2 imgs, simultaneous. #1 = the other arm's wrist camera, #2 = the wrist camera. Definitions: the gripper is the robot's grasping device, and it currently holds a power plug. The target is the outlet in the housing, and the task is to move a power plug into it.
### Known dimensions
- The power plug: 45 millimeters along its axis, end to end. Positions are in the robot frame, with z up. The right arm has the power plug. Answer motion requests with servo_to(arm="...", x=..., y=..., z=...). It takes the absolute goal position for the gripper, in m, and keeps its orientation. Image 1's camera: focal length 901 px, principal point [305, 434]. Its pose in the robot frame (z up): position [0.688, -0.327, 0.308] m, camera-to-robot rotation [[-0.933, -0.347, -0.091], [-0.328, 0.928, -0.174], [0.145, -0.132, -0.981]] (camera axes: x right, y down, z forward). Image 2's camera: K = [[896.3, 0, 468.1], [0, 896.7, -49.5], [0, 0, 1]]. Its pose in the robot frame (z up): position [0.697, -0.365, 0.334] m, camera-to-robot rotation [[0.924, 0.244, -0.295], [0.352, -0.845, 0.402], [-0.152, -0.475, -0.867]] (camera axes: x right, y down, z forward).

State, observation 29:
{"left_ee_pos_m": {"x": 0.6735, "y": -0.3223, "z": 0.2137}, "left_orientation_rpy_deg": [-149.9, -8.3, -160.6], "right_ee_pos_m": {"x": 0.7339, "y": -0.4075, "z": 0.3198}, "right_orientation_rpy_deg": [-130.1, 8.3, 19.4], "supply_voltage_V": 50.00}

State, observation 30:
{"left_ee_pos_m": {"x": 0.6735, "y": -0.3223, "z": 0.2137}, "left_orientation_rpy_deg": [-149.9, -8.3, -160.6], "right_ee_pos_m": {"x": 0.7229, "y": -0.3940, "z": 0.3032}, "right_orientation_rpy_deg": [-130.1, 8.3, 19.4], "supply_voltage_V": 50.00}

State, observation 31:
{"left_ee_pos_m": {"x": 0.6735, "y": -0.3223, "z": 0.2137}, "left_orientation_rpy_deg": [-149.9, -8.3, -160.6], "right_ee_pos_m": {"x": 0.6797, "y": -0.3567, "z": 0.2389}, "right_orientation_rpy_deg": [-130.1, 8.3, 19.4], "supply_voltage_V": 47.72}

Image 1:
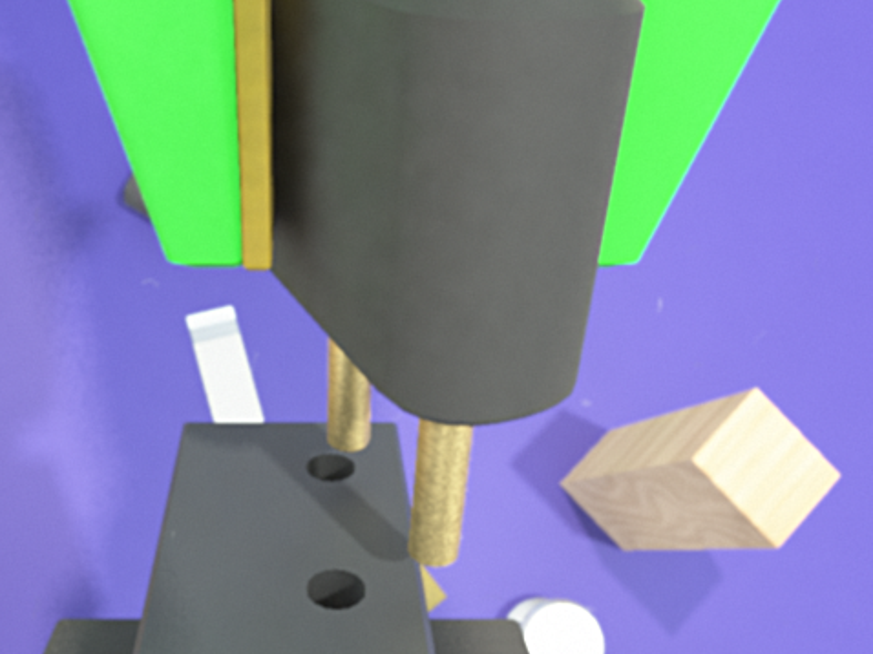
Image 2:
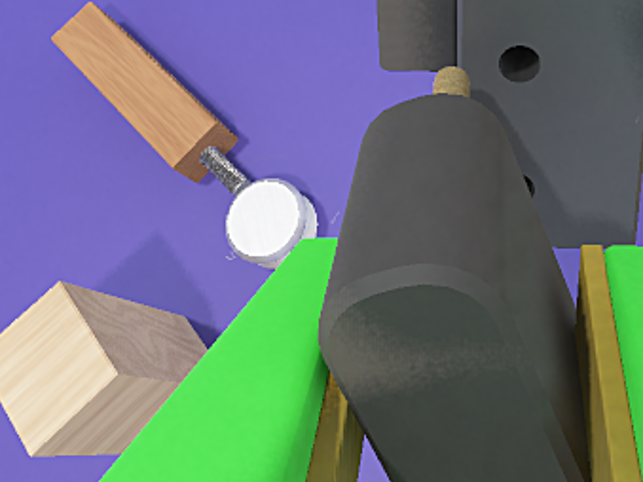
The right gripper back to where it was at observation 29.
servo_to(arm="right", x=0.7339, y=-0.4075, z=0.3198)
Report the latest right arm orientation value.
[-130.1, 8.3, 19.4]
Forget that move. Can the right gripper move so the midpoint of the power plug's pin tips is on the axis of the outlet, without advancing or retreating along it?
servo_to(arm="right", x=0.6844, y=-0.3551, z=0.2381)
